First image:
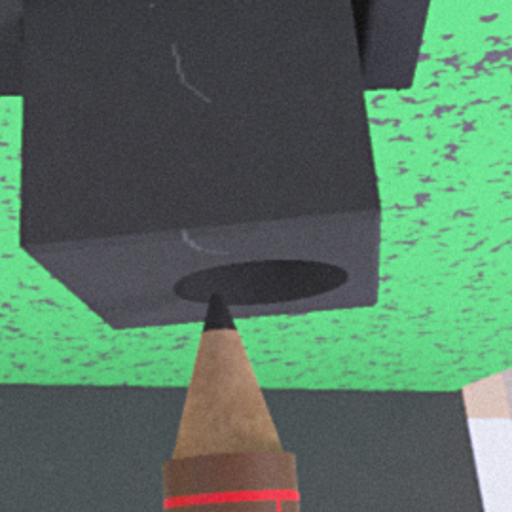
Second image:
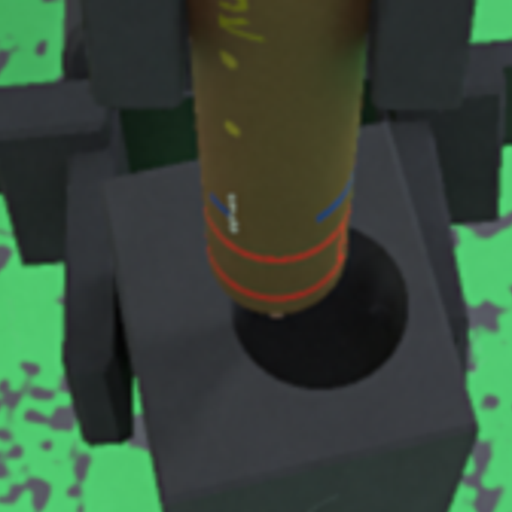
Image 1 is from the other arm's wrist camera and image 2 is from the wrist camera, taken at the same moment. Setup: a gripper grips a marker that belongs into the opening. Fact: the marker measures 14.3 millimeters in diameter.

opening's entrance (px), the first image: (260, 284)
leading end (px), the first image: (217, 294)
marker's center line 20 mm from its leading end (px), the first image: (229, 480)
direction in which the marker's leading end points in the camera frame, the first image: [-0.06, -0.89, 0.46]
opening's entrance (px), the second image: (319, 303)
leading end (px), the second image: (276, 312)
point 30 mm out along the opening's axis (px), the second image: (327, 189)
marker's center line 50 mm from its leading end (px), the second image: (278, 99)
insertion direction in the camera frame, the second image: [-0.03, 0.51, 0.86]
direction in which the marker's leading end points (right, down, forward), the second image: [-0.03, 0.51, 0.86]
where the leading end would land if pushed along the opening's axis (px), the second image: (276, 314)
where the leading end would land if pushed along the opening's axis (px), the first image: (216, 288)
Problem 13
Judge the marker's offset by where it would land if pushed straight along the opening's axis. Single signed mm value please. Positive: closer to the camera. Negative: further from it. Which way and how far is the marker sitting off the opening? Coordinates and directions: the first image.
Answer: -0.6
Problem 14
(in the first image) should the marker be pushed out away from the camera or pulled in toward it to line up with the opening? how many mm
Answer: pulled in toward the camera, 0.6 mm
